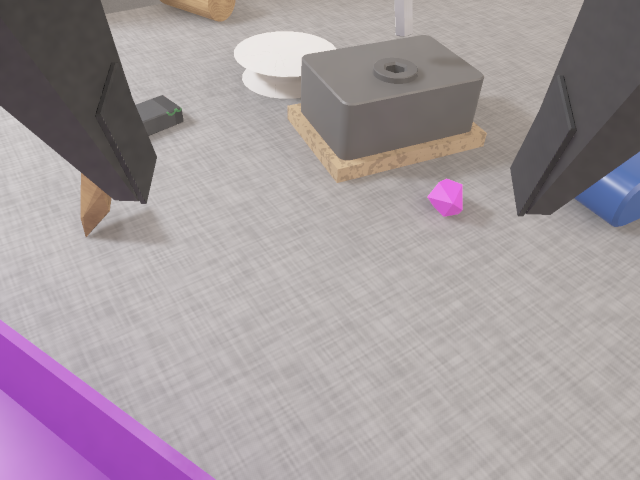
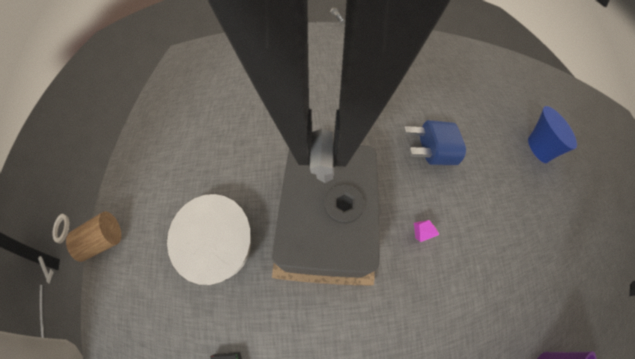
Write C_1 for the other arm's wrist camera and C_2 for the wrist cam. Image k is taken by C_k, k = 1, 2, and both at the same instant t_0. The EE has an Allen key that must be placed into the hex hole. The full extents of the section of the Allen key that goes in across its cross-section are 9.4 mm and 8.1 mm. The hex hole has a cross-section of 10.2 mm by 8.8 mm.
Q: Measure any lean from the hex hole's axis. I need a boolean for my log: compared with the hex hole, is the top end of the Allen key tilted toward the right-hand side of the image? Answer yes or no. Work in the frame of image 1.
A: no
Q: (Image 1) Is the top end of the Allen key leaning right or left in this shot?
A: Left.
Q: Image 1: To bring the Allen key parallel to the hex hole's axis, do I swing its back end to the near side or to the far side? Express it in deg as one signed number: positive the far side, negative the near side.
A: 2
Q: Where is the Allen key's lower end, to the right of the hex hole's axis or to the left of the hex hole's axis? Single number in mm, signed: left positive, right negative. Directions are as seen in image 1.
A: -1.8
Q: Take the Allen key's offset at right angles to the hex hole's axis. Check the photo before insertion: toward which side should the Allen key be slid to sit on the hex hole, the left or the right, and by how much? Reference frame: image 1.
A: The left, 1.8 mm
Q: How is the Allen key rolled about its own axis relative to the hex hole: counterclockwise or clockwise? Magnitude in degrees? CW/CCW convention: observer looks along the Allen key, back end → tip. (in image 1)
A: counterclockwise, 2°
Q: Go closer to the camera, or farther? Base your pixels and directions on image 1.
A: Closer.
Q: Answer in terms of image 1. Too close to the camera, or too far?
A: Too far.
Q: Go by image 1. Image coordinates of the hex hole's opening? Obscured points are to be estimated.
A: (395, 67)
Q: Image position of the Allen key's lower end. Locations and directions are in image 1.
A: (404, 33)
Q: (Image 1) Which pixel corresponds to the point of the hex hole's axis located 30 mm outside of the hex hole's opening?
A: (404, 3)
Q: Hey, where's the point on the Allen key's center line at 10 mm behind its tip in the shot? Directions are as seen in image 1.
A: (403, 12)
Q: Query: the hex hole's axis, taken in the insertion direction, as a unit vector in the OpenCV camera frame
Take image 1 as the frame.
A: [-0.03, 0.73, 0.68]
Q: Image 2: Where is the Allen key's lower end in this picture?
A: (325, 174)
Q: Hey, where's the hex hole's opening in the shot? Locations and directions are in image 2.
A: (344, 202)
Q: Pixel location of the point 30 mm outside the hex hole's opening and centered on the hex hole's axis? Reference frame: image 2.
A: (352, 173)
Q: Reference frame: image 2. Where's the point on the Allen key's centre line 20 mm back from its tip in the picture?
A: (323, 157)
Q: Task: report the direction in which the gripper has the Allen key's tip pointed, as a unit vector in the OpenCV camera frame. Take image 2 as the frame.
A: [0.07, 0.35, 0.93]
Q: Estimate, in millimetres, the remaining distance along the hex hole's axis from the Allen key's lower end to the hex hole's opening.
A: 10.7 mm
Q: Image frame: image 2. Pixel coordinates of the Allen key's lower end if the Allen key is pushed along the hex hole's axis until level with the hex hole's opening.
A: (324, 184)
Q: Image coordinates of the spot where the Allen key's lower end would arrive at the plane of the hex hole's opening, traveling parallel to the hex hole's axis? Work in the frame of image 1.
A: (401, 54)
